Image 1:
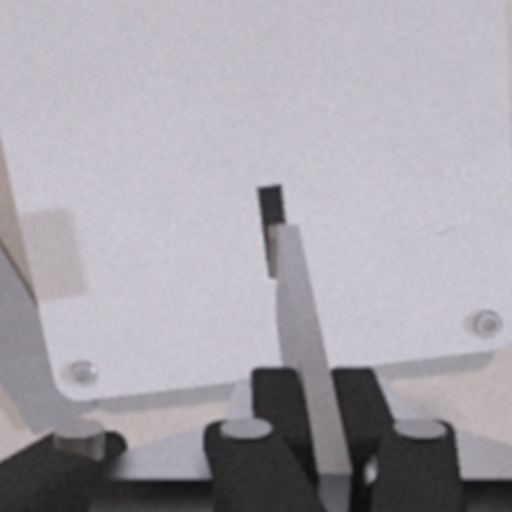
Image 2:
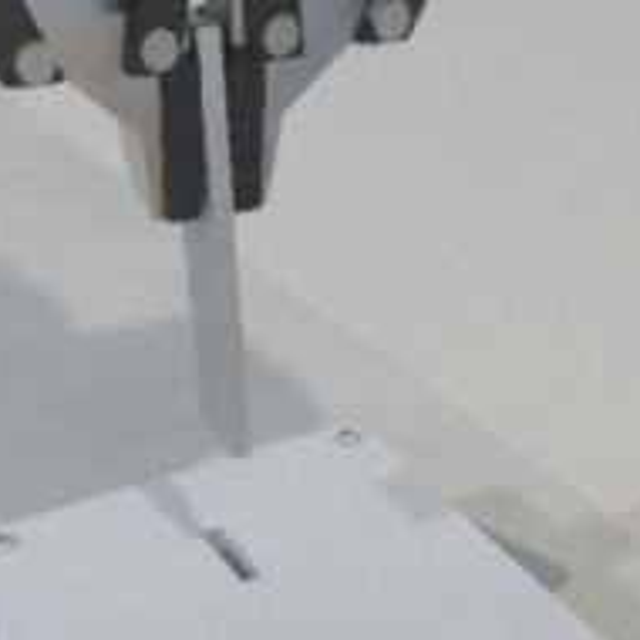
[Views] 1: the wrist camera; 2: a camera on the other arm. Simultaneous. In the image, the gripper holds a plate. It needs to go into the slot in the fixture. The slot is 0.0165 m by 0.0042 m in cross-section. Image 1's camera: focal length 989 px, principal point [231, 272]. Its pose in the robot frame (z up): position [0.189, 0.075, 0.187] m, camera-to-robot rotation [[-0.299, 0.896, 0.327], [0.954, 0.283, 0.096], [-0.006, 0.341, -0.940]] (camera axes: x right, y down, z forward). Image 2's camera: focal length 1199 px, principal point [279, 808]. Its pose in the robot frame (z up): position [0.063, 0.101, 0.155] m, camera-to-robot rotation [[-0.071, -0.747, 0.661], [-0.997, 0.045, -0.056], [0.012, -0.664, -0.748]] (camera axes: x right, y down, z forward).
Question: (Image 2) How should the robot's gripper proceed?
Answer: Tilt the plate's back end 4° right and 5° to the near side, pivoting on its tip. Turn it 8° counterclockwise, as seen from its back end. Shift the plate 2 mm to the far side. Then slide it straight in.
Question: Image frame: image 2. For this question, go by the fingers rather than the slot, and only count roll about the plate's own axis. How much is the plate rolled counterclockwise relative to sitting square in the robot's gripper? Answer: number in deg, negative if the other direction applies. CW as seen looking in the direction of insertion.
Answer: 0
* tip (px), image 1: [286, 272]
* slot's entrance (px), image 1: [274, 233]
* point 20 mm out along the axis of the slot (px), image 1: [279, 273]
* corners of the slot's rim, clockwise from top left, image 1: [256, 187], [281, 184], [293, 277], [268, 280]
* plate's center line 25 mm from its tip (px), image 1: [301, 360]
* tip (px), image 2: [226, 438]
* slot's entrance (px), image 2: [231, 552]
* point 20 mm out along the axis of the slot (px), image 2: [228, 451]
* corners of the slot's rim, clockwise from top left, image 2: [198, 531], [219, 524], [264, 574], [242, 582]
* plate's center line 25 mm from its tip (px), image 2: [211, 277]
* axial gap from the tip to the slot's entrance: 23 mm
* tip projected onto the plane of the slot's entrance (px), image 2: [229, 558]
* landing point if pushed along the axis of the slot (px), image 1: [280, 224]
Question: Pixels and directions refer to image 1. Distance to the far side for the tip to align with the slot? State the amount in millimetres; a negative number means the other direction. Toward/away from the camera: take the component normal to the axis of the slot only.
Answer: 1
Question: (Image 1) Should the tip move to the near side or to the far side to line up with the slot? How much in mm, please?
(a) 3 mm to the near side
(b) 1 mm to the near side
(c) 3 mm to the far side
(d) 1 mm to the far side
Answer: d
